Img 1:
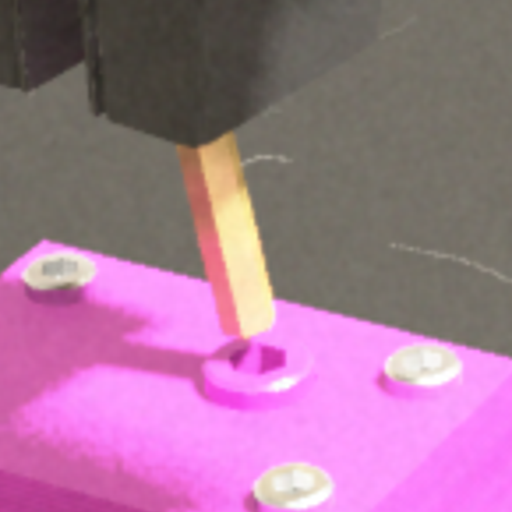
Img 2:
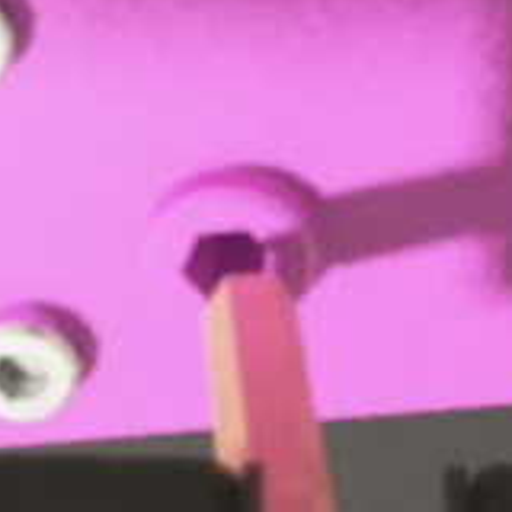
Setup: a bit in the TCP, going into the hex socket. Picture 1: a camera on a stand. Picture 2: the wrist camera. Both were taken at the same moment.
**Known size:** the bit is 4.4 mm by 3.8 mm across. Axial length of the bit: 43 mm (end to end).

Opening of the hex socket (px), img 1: (258, 359)
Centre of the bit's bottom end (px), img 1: (249, 327)
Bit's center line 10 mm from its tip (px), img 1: (221, 209)
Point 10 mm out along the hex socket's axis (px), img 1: (248, 243)
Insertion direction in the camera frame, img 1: [0.03, 0.87, 0.49]
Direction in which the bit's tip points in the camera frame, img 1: [0.17, 0.89, 0.43]
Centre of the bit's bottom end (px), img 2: (249, 307)
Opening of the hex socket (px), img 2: (229, 267)
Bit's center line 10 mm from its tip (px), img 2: (271, 460)
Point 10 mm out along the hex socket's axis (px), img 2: (212, 420)
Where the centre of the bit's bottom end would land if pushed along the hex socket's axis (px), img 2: (252, 277)
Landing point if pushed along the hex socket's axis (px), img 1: (251, 352)
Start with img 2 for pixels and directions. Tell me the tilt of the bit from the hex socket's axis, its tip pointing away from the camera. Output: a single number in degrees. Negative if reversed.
3
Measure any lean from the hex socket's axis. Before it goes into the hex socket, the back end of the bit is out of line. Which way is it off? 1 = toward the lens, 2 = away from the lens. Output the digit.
1
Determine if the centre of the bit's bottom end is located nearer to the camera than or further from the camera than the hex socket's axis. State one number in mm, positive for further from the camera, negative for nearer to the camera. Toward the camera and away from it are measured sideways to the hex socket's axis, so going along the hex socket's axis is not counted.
0.4
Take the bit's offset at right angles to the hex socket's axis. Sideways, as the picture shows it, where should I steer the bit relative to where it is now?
Further left
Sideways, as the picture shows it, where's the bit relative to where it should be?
Too far right
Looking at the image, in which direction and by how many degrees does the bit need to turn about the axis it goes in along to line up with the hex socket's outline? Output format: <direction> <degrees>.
counterclockwise 8
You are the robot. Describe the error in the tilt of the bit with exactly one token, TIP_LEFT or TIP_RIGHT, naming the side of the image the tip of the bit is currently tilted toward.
TIP_LEFT
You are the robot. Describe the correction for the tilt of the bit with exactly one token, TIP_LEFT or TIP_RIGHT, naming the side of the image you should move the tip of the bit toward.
TIP_RIGHT
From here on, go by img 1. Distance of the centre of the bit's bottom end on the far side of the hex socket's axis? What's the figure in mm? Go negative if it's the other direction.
1.1
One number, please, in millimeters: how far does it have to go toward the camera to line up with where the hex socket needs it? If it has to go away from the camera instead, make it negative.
+1.1 mm
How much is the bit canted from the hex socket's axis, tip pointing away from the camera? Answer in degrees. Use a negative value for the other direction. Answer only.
-4
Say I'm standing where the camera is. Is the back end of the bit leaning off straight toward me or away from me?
Away
